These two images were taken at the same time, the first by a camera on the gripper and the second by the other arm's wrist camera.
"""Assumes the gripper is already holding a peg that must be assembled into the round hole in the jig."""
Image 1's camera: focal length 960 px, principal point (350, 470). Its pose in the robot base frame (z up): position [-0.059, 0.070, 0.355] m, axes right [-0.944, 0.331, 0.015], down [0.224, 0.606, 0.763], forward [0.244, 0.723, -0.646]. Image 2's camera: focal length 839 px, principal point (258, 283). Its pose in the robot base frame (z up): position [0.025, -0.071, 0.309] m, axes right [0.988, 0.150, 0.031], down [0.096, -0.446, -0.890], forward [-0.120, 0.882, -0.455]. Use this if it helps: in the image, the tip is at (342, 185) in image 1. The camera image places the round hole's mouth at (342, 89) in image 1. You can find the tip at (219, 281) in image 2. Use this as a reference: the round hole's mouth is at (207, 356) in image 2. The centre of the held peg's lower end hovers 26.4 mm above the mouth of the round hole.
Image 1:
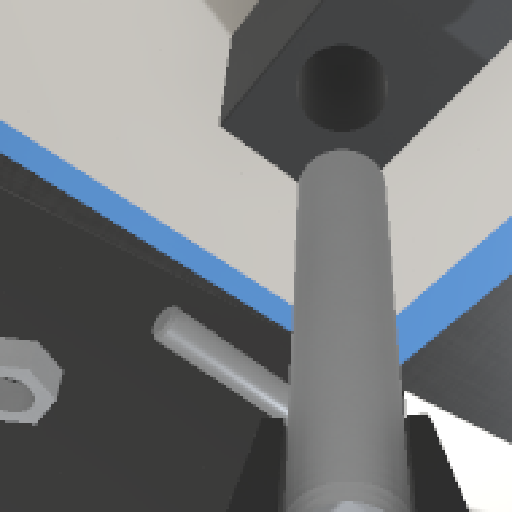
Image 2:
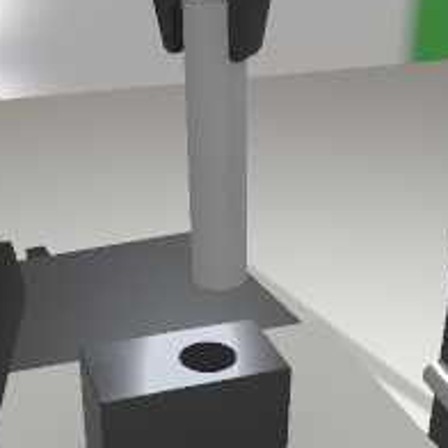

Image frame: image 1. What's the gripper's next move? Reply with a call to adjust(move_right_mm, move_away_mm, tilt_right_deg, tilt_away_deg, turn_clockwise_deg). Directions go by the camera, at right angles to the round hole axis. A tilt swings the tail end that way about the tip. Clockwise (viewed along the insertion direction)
adjust(0.4, -7.0, 0, 3, 0)
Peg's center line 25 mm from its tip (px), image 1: (343, 254)
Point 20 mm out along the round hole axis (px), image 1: (343, 138)
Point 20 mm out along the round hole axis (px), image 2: (208, 306)
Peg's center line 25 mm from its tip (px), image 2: (218, 214)
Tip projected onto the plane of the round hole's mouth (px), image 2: (219, 347)
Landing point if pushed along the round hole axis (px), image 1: (341, 119)
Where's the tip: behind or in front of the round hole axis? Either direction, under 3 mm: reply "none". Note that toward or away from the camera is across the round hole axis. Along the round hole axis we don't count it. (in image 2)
Behind
